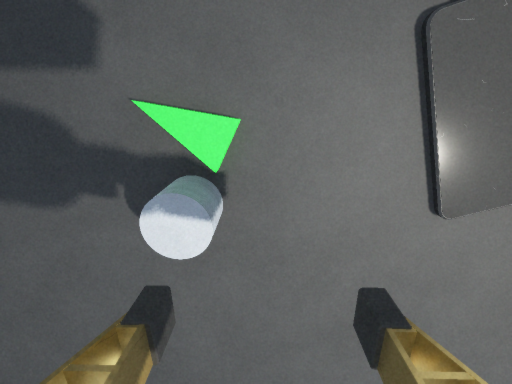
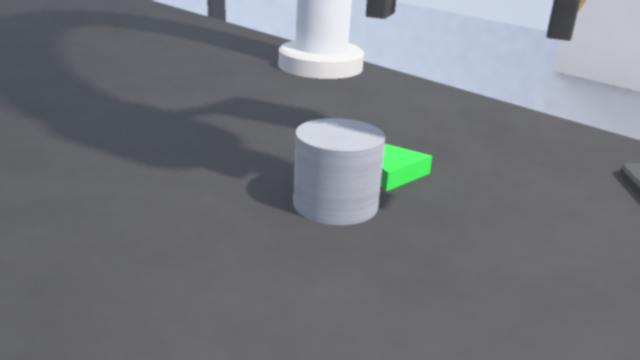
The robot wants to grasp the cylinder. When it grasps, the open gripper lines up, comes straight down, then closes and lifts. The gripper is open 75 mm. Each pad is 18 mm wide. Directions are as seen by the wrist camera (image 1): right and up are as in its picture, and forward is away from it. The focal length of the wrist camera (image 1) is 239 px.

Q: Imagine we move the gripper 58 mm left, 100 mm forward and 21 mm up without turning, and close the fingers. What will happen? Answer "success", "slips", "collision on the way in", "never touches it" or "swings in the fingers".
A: success

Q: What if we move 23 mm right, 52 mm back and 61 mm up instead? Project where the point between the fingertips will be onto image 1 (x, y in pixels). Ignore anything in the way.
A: (388, 123)

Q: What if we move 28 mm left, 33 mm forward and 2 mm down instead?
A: (210, 282)
